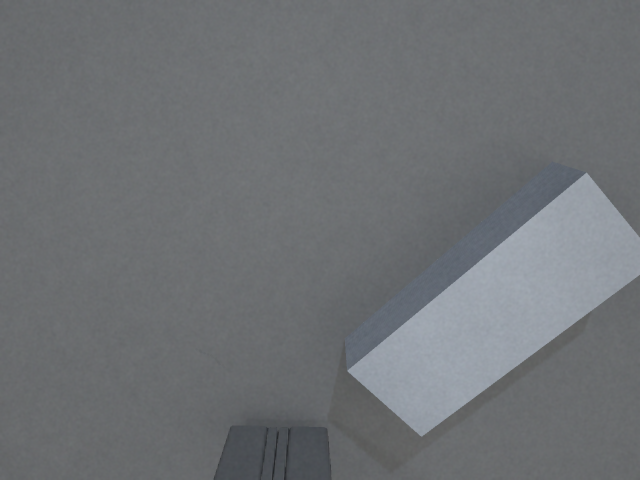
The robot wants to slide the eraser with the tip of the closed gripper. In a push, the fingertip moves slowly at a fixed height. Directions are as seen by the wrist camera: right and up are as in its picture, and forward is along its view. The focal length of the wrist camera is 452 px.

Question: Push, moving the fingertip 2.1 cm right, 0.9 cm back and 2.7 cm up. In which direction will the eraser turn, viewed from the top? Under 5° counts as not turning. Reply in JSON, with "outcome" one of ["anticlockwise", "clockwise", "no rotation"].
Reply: {"outcome": "clockwise"}
